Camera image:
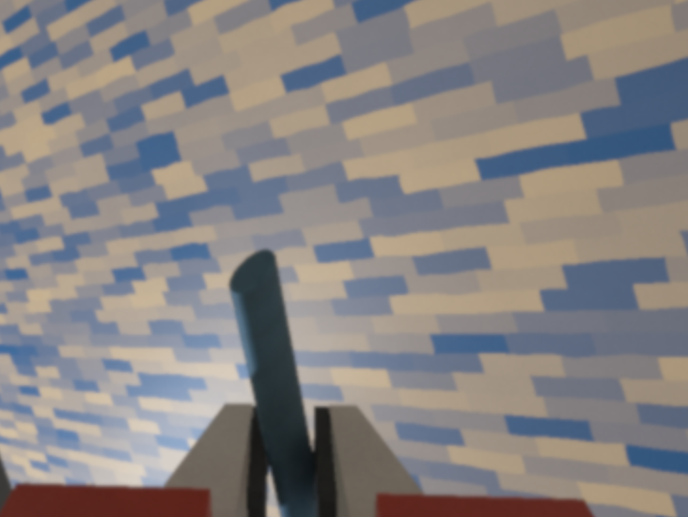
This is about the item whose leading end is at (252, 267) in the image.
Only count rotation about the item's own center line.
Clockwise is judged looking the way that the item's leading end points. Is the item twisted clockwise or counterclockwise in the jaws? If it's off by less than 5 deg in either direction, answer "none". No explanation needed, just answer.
Counterclockwise
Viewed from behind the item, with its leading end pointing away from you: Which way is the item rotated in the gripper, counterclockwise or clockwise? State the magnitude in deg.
Counterclockwise, 21 deg
